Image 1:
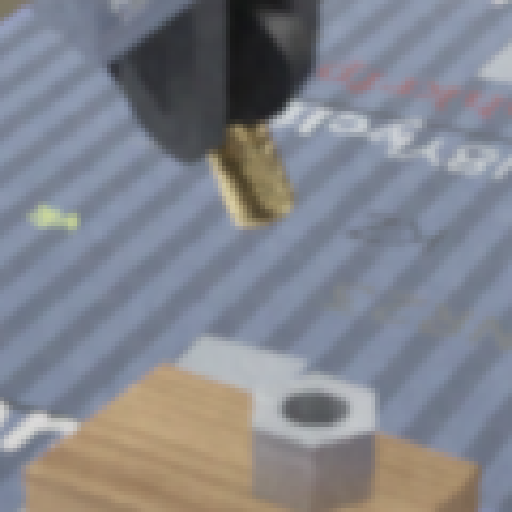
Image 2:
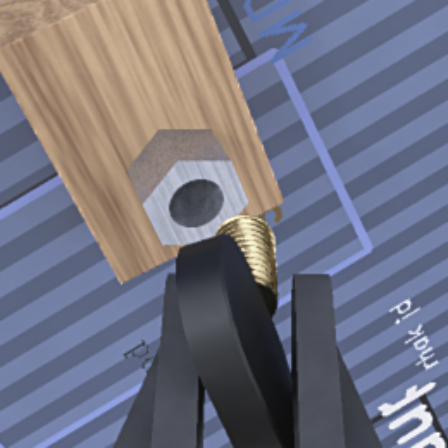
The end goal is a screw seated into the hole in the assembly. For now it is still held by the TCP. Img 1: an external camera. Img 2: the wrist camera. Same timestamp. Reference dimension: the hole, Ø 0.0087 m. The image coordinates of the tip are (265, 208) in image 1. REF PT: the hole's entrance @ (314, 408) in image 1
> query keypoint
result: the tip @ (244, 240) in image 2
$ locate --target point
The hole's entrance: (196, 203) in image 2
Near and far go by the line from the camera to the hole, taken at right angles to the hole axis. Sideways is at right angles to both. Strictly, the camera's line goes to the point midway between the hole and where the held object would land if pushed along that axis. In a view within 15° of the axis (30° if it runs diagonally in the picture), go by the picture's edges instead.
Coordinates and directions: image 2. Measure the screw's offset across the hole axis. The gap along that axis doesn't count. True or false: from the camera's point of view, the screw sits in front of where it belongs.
True

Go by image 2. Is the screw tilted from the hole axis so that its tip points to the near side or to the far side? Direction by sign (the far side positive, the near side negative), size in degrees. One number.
13

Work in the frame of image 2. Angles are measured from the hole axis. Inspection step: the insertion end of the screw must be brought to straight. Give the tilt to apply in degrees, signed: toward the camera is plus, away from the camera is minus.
13°
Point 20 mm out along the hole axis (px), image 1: (318, 260)
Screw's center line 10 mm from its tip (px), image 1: (238, 140)
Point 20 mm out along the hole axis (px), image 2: (239, 281)
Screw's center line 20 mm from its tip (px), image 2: (243, 335)
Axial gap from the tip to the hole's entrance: 23.2 mm
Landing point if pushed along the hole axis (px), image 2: (192, 151)
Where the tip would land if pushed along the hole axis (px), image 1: (262, 379)

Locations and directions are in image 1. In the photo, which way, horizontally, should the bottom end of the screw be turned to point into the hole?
Left

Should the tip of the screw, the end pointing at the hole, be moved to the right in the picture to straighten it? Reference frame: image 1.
No

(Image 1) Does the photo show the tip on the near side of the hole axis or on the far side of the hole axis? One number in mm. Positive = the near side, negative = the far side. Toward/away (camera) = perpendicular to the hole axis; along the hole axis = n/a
-6.8

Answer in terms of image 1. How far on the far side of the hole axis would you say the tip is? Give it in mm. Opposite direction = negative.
6.8

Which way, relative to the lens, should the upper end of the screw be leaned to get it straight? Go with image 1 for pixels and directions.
Away from the lens

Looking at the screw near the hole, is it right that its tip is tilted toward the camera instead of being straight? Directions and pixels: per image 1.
No
